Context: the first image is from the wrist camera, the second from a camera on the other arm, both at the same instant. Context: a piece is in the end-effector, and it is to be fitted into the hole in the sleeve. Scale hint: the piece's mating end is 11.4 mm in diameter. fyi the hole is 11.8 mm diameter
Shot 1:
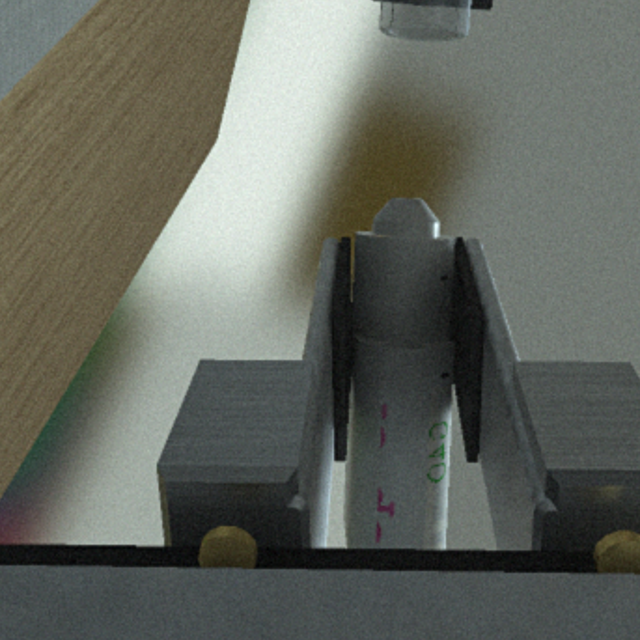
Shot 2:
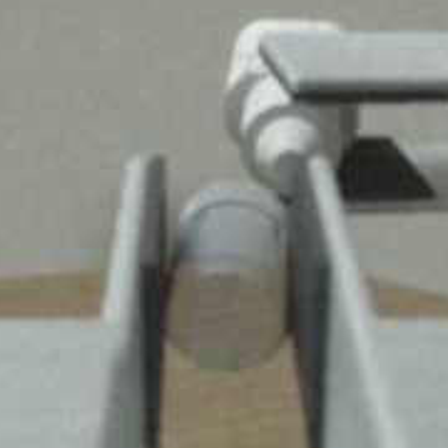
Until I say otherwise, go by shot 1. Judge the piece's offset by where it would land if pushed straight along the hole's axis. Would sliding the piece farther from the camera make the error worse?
No
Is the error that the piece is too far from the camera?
No
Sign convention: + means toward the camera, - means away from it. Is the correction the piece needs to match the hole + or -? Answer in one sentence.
The correction is -.
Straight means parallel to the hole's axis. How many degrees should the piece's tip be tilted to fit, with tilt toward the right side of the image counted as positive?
1.8°
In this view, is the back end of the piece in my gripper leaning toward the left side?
No
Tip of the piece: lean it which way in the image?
Right
